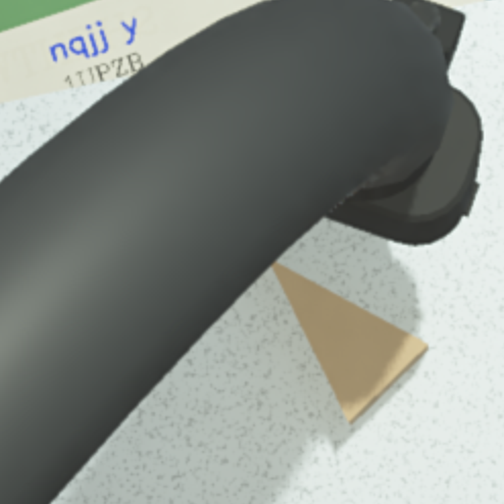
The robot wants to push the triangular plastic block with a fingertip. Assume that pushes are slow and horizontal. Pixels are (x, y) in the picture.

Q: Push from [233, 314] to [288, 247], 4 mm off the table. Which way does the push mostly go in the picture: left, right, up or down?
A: up

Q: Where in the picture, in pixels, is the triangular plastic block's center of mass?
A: [348, 343]

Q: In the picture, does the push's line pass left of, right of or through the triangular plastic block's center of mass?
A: Left of it

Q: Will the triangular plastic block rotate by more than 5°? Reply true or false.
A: true
